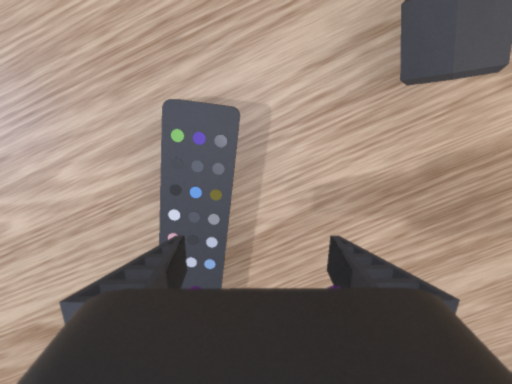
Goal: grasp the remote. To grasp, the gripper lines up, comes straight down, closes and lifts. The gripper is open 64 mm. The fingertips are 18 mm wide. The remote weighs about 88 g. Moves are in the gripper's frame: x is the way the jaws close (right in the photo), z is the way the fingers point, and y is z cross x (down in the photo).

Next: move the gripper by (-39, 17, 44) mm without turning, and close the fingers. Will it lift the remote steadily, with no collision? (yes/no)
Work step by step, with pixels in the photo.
Open fingertips: (139, 239) and (244, 239)
Their height above the table: 20 mm
Way in: clear.
Between the pads: nothing. They close 3 mm short of it.
Answer: no

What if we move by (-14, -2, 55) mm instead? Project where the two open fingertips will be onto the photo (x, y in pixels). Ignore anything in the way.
(182, 205) and (283, 205)

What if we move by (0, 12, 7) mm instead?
(191, 267) and (321, 267)

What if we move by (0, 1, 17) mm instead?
(193, 236) and (319, 237)

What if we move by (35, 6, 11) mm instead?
(262, 252) and (390, 252)
